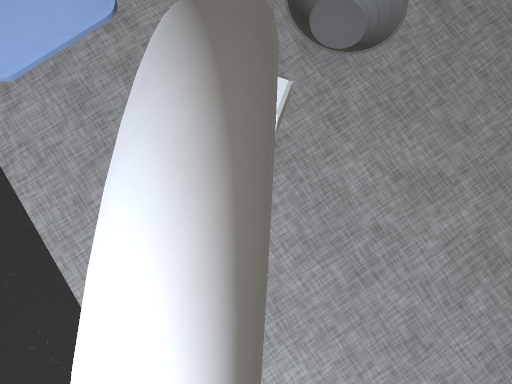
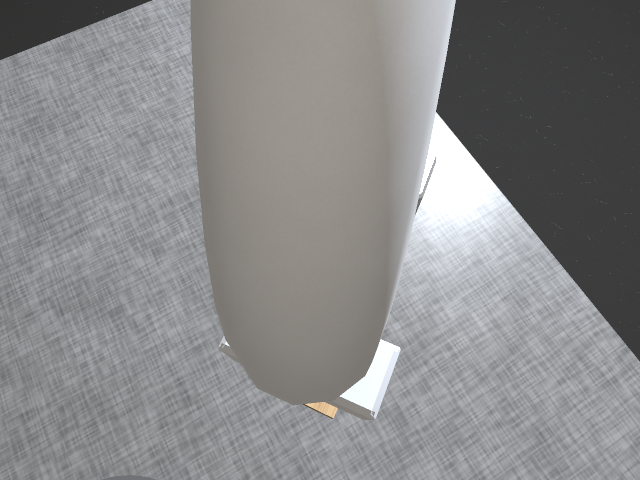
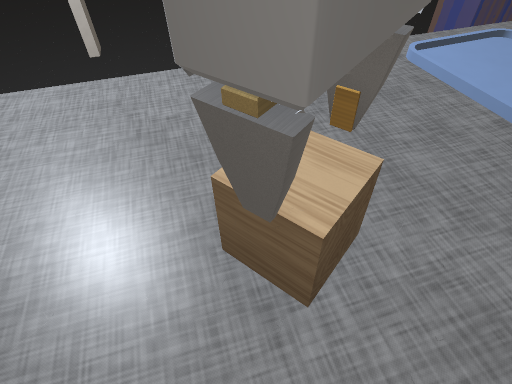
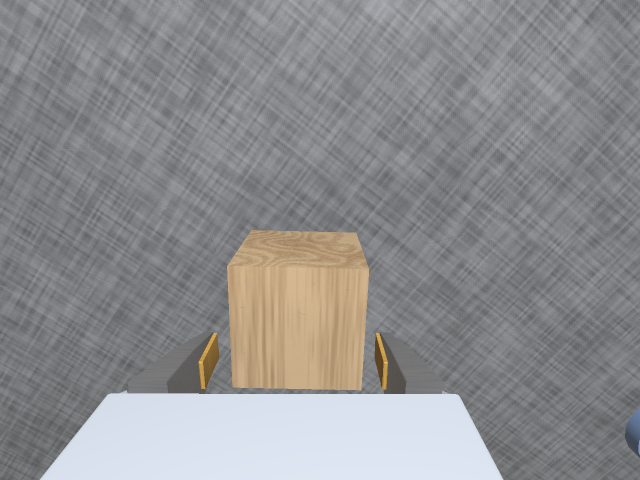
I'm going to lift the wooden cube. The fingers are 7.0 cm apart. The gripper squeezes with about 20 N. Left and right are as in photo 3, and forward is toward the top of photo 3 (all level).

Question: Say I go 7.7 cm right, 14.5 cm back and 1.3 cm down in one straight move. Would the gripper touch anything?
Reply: Yes
